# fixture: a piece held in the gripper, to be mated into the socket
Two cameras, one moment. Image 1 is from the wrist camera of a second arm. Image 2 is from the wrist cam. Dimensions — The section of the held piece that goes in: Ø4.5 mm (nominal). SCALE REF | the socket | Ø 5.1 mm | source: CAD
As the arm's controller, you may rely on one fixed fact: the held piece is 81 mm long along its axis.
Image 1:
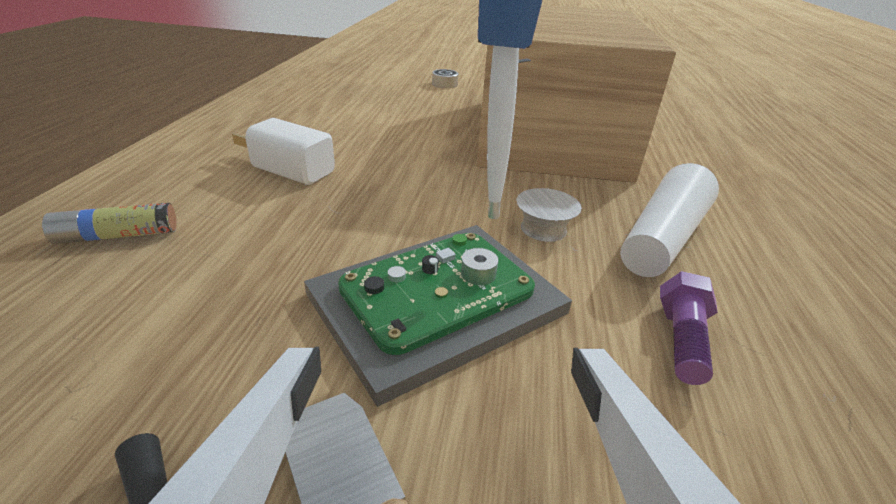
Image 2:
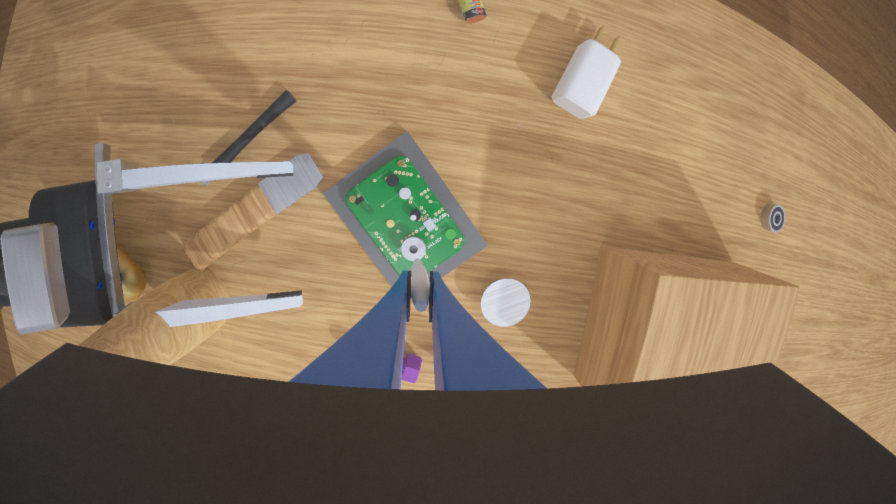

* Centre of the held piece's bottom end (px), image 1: [493, 216]
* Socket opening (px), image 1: [480, 258]
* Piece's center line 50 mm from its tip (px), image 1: [503, 81]
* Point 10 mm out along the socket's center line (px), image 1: [482, 237]
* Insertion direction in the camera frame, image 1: [-0.05, 0.81, 0.58]
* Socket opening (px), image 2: [413, 249]
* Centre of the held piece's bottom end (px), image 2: [417, 262]
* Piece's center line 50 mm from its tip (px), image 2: [419, 284]
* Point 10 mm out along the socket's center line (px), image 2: [412, 252]
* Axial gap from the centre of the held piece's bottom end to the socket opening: 18.3 mm
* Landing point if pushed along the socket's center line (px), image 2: [417, 255]
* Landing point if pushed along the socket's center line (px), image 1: [488, 255]

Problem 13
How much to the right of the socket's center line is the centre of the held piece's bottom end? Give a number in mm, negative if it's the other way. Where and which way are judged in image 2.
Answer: 2.6

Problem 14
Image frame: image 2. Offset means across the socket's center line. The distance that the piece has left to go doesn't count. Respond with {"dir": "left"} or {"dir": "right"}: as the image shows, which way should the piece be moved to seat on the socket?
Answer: {"dir": "left"}

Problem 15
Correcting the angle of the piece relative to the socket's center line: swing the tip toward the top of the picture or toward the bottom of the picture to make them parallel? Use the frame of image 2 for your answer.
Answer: Up

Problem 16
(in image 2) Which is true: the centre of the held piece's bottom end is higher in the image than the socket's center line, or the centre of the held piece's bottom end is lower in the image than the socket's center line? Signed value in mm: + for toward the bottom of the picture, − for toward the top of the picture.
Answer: 3.6

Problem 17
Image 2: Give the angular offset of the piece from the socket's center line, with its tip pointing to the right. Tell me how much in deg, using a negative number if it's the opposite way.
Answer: -2
